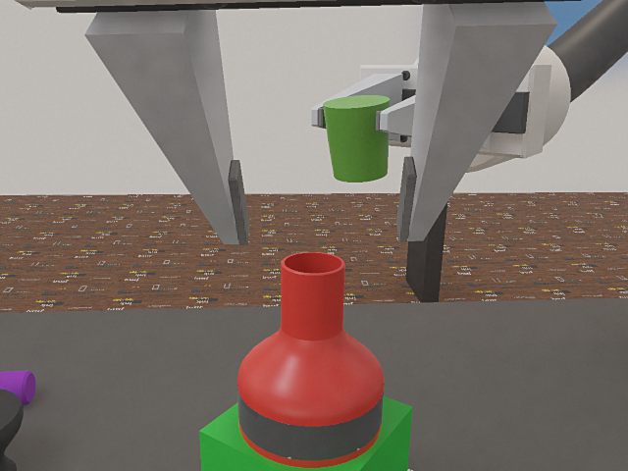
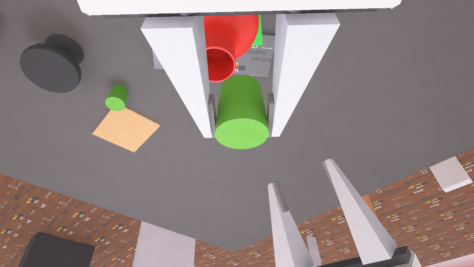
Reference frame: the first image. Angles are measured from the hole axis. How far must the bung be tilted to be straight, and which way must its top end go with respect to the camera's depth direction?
6 degrees, top end away from the camera

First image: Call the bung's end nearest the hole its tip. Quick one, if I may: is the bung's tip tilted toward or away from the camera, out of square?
Away

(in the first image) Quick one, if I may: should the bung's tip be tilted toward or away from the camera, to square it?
Toward

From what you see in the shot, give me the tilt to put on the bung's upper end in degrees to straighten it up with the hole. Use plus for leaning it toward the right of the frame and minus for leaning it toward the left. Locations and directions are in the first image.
6°

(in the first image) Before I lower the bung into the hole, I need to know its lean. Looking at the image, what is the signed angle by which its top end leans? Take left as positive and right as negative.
6°

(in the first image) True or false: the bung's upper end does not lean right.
true

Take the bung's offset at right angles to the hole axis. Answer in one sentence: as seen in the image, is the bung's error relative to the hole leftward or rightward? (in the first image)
Its error is rightward.
